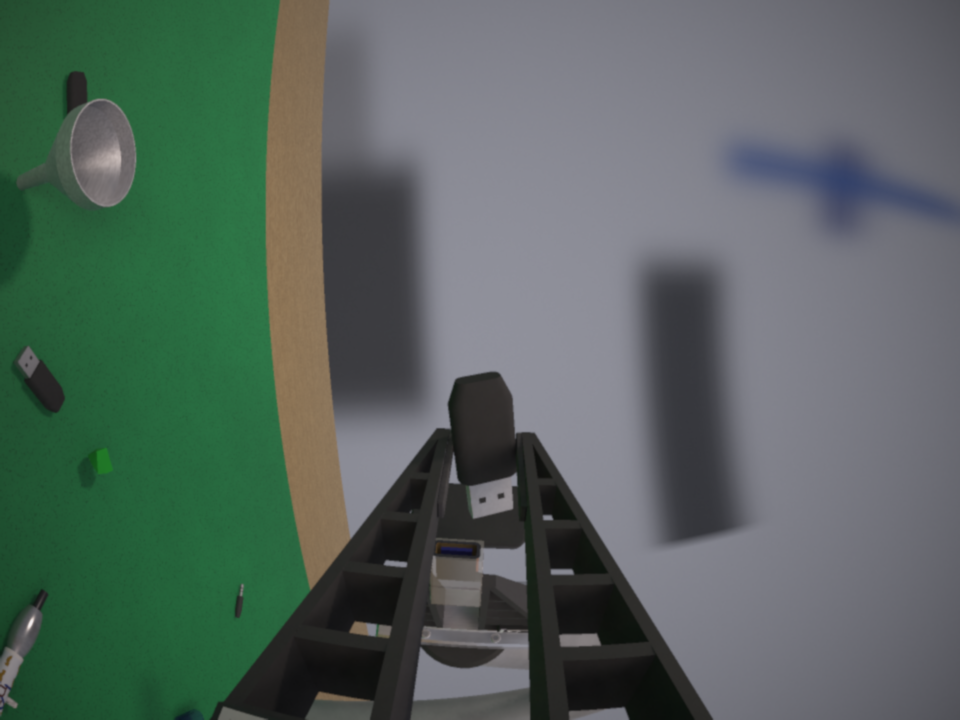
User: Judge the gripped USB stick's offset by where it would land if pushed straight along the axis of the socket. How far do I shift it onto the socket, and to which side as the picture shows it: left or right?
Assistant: 9.7 mm to the left
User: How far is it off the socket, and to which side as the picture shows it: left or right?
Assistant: 9.7 mm to the right
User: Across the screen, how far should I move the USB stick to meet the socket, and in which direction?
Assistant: 9.7 mm to the left
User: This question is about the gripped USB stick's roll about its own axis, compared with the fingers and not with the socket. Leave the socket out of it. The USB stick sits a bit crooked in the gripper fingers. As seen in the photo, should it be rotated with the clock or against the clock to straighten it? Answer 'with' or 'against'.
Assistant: with
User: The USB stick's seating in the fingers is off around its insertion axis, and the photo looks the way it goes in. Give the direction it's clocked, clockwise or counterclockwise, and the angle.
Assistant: counterclockwise, 18°
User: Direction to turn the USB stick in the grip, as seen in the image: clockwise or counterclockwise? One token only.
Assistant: clockwise
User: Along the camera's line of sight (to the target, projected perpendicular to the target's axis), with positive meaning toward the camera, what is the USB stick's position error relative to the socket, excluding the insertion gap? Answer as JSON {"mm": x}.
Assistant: {"mm": 0.8}
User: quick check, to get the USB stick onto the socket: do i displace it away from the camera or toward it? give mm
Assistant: away from the camera, 0.8 mm
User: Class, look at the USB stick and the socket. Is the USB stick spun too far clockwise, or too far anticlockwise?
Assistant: anticlockwise
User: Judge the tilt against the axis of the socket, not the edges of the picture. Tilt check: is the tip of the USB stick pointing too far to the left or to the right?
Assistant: right
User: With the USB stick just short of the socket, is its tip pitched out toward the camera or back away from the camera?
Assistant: Out toward the camera
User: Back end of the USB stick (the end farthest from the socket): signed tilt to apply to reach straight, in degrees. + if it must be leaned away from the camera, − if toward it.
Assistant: -4°
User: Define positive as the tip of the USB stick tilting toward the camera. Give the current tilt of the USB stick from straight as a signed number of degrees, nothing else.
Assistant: 4
